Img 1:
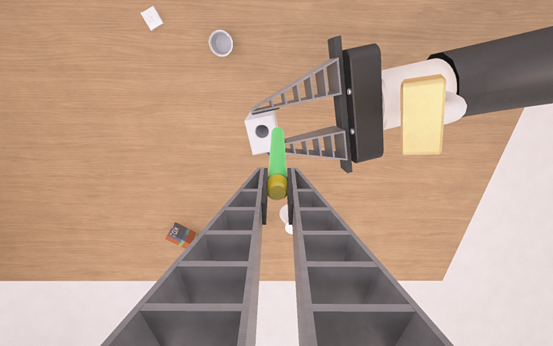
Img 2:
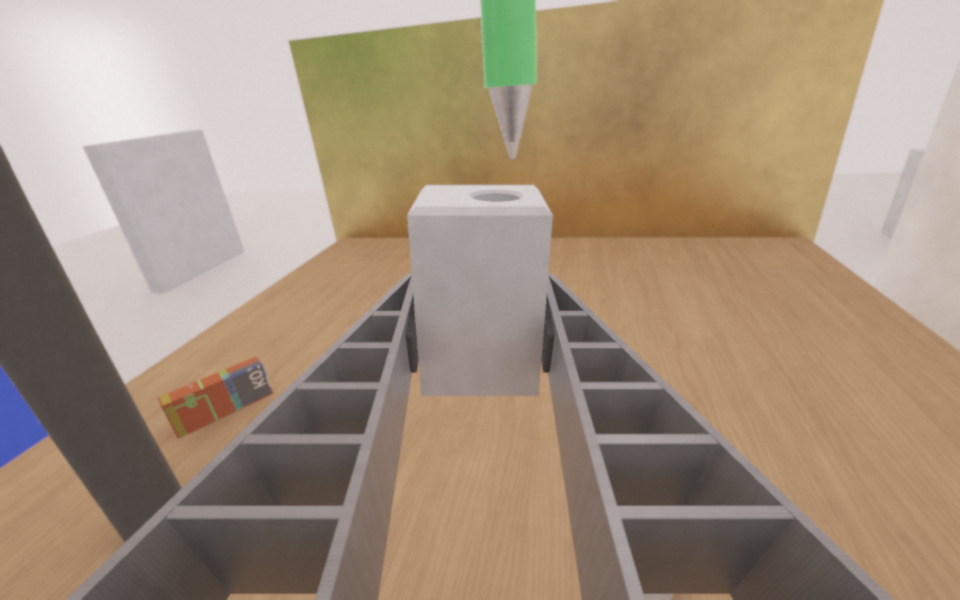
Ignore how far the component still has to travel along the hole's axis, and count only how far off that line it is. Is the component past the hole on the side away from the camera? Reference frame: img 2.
No

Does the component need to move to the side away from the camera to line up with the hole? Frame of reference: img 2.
Yes

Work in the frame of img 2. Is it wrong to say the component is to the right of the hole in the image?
No

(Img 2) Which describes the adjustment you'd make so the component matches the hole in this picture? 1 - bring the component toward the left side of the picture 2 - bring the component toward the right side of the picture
1

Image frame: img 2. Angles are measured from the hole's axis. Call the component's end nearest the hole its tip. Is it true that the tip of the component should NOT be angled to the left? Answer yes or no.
no

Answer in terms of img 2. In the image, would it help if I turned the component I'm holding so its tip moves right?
No

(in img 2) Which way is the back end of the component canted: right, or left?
It's canted left.
